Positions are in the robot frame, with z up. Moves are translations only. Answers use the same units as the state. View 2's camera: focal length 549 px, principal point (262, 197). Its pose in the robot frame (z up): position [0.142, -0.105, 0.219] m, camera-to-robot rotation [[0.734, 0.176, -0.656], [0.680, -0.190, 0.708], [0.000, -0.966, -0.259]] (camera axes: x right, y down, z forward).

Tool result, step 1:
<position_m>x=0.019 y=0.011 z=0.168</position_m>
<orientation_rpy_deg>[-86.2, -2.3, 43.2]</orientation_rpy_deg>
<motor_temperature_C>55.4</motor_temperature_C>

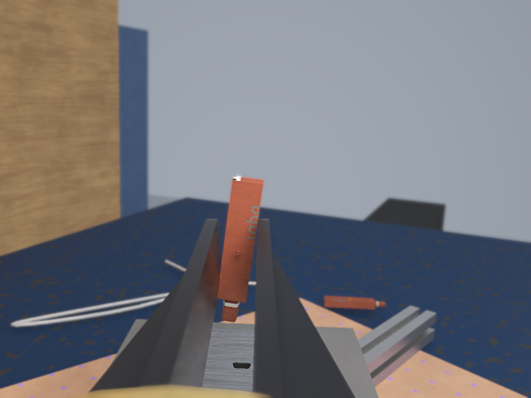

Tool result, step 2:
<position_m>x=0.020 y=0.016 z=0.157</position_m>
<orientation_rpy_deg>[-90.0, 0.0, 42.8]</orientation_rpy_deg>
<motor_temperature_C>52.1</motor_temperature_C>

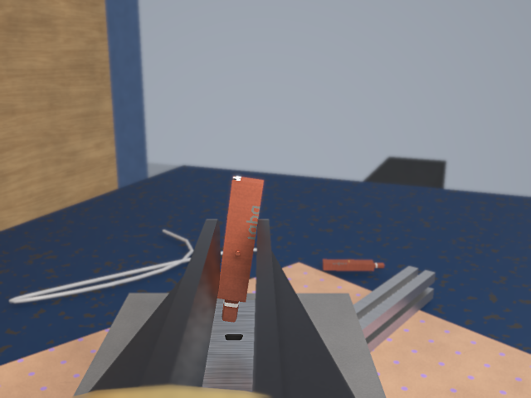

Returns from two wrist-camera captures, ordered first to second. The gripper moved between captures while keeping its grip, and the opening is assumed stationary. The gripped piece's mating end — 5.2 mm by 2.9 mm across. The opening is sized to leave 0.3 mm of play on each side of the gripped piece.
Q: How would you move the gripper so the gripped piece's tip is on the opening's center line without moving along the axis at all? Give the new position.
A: x=0.019 y=0.019 z=0.157

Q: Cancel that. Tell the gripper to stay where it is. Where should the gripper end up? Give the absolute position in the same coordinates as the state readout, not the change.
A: x=0.020 y=0.016 z=0.157

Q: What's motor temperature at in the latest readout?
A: 52.1 C
